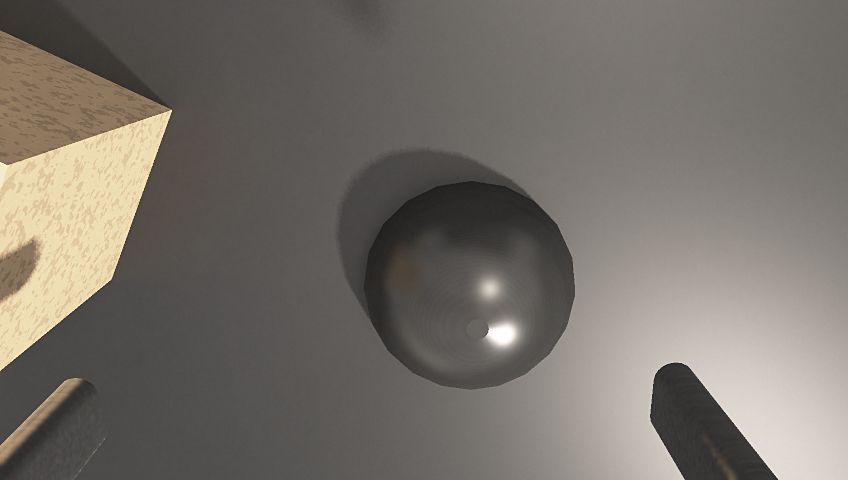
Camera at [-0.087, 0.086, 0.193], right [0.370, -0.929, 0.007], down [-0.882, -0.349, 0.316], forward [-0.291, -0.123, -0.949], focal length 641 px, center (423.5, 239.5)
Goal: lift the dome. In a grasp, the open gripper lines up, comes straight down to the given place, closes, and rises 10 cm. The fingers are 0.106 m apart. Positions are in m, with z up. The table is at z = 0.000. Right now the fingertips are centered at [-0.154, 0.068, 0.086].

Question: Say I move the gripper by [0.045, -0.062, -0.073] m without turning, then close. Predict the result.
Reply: A finger hits the dome on the way in.

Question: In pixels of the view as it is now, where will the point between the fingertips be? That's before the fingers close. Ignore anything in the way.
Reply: [645, 208]
